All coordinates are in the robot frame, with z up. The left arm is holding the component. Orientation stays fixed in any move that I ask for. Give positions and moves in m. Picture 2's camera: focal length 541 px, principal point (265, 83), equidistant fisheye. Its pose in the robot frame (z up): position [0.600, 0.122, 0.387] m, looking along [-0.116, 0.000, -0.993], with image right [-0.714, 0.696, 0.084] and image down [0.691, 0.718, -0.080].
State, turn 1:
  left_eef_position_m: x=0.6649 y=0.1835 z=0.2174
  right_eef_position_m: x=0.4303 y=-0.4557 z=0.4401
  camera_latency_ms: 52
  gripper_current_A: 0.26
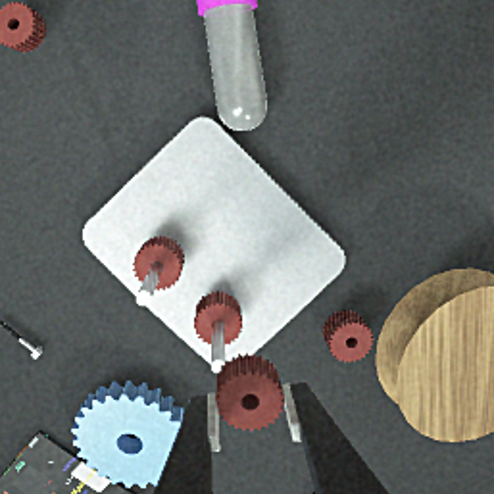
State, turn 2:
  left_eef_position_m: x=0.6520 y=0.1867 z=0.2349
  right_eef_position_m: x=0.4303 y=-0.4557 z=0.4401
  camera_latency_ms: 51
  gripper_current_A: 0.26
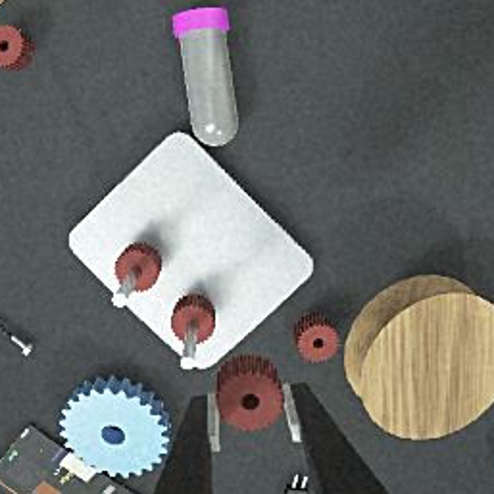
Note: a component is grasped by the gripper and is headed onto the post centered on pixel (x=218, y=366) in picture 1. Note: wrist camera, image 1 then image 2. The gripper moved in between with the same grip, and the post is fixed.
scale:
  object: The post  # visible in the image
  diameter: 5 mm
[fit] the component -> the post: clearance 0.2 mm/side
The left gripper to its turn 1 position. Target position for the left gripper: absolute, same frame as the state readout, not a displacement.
x=0.6649 y=0.1835 z=0.2174
